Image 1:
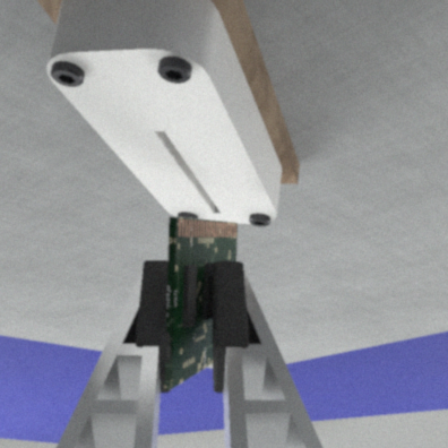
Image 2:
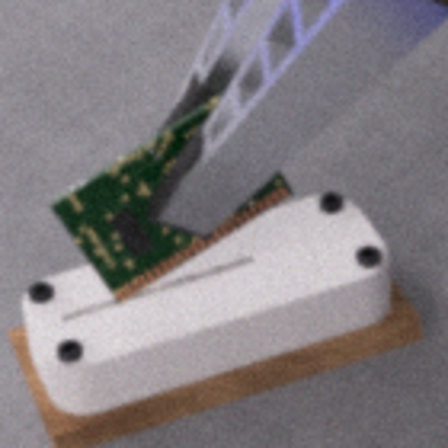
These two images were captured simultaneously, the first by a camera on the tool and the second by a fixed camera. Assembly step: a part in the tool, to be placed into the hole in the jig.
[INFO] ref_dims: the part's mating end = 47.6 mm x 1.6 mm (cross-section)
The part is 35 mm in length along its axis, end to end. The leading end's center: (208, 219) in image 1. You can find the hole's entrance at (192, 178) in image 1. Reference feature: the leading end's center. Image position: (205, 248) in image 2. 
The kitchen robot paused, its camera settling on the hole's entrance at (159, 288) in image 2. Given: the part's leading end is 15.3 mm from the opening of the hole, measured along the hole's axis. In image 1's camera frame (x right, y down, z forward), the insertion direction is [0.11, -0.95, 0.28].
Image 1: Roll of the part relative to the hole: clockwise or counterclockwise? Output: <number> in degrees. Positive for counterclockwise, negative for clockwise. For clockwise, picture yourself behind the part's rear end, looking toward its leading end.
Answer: -0.8
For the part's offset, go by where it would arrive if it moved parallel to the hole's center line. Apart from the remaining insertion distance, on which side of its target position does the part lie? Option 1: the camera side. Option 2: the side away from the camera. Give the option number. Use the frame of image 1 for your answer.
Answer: 1
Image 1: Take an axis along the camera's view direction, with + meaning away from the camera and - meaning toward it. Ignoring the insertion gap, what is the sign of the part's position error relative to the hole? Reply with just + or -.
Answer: -
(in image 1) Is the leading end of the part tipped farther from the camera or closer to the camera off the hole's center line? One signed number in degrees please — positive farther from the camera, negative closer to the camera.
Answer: -19.2
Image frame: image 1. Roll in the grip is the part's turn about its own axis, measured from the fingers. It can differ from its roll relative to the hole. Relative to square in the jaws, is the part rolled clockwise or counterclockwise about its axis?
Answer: counterclockwise
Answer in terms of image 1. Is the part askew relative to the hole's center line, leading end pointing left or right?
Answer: left
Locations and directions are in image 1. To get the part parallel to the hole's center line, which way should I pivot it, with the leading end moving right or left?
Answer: right
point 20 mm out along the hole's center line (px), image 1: (181, 250)
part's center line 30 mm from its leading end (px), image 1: (204, 346)
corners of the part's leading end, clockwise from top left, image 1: (169, 216), (177, 216), (237, 222), (231, 222)
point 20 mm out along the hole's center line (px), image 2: (150, 220)
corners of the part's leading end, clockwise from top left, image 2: (118, 300), (290, 191), (293, 195), (120, 304)
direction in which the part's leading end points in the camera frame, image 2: [0.45, 0.74, 0.51]
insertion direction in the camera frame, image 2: [0.13, 0.88, 0.47]
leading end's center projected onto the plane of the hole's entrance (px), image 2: (212, 299)
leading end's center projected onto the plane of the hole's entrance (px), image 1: (216, 160)
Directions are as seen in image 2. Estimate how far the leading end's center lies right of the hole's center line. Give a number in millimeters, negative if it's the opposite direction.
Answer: +12
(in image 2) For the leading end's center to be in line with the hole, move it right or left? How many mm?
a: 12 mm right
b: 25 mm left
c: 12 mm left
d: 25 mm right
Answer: c
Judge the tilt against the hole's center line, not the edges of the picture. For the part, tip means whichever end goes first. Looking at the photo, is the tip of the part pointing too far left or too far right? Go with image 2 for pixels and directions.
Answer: It's pointing too far right.
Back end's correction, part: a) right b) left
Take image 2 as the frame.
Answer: a
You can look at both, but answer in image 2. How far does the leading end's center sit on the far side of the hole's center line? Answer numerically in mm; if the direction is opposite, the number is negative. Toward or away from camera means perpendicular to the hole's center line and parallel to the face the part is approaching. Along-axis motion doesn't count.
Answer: -6
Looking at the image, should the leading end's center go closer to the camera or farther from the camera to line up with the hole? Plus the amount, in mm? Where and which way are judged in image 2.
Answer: farther, 6 mm
